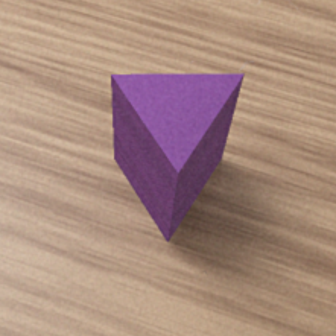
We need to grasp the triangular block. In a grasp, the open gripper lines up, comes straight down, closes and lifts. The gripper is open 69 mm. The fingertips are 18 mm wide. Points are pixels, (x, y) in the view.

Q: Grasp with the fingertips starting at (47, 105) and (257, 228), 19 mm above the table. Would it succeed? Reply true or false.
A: true
